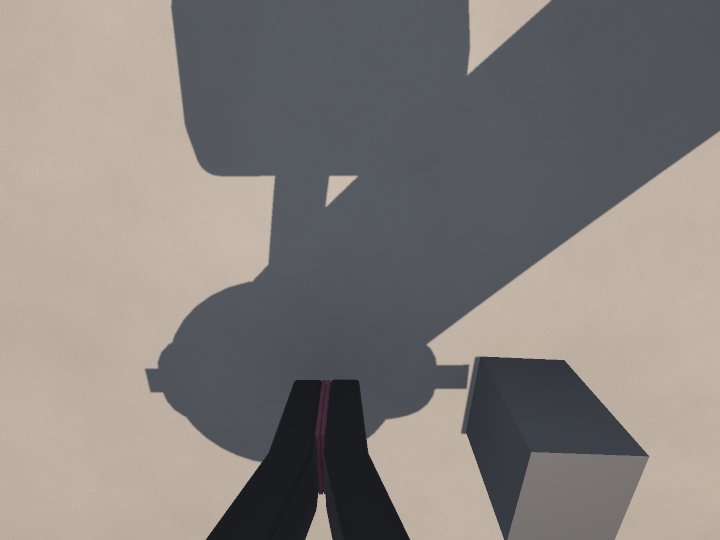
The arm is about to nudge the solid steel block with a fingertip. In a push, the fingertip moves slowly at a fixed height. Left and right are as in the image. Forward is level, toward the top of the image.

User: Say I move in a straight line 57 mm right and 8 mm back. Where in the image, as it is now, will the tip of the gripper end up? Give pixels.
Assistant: [508, 428]

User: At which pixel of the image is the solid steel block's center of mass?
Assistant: [538, 441]

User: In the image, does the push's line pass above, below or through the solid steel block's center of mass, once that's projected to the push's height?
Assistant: Through it

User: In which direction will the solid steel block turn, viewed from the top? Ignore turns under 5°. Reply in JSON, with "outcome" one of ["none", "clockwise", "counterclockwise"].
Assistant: {"outcome": "none"}
